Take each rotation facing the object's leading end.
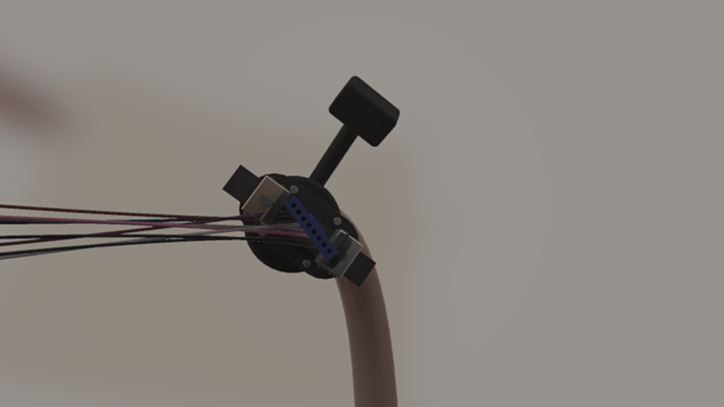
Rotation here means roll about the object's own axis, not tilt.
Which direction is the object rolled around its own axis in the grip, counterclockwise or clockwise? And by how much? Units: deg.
Clockwise, 16 deg
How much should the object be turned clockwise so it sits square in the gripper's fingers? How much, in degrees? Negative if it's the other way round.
-16
